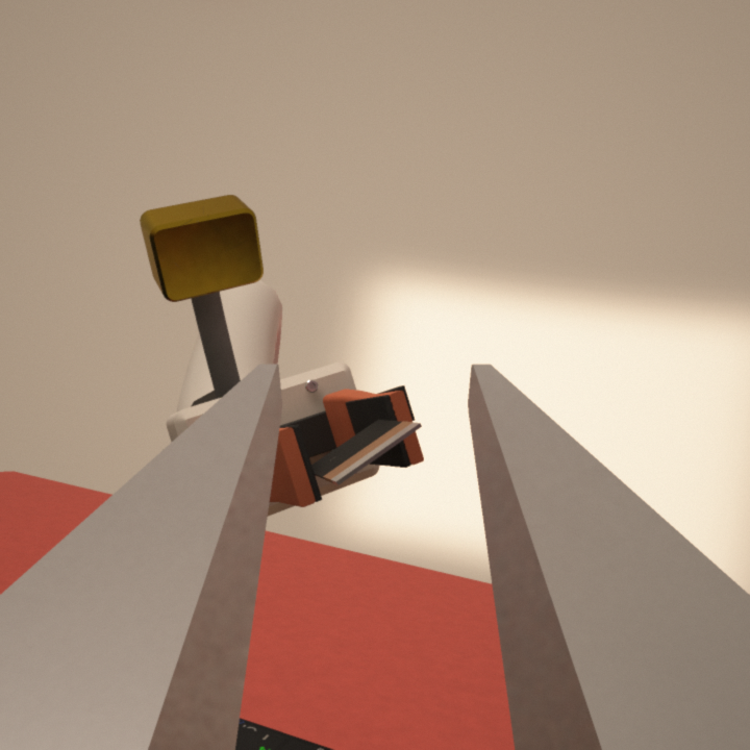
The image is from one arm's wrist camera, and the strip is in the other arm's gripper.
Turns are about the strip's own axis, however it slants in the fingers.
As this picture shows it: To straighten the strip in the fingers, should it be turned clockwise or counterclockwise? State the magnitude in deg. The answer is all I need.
Clockwise, 15 degrees
